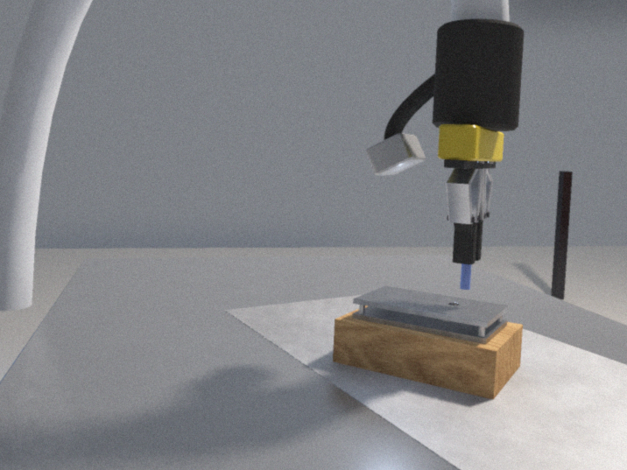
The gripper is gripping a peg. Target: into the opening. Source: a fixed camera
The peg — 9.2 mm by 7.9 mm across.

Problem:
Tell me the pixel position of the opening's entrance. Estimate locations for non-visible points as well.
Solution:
(453, 304)

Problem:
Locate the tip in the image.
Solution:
(465, 288)

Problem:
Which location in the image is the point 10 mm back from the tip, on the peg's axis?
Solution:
(465, 276)

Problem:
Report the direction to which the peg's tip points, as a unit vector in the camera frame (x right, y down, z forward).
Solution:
[-0.06, 1.00, 0.04]

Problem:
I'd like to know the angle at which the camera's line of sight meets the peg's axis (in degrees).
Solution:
78 degrees

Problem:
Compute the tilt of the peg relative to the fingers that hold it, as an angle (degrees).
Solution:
1 degree

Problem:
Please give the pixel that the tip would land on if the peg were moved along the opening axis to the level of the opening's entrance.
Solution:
(463, 306)

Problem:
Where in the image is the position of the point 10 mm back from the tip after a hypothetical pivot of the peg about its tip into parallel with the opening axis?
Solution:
(465, 276)
